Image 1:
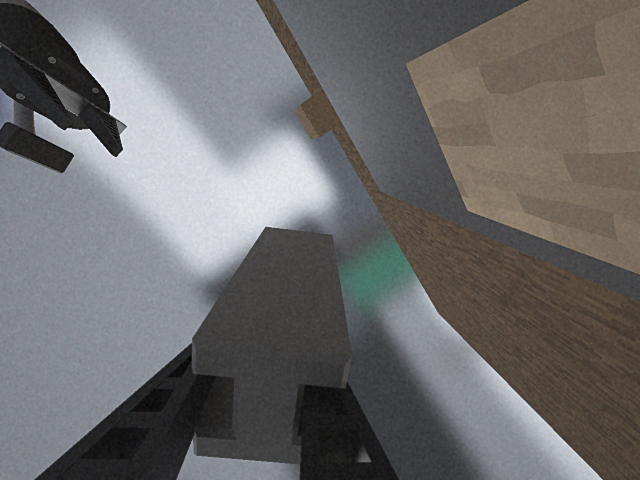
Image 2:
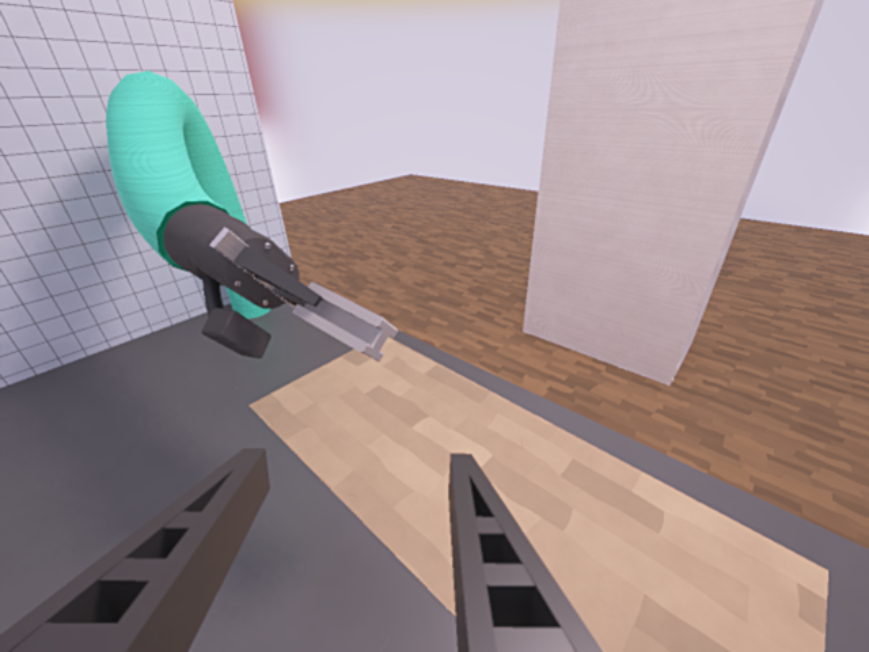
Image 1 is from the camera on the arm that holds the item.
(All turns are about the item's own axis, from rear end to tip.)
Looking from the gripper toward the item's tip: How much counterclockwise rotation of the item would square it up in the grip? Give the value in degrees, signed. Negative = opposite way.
5

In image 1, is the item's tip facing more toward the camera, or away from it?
Away

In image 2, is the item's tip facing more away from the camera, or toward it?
Toward

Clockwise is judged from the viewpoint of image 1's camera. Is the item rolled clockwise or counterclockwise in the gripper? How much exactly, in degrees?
Clockwise, 5°
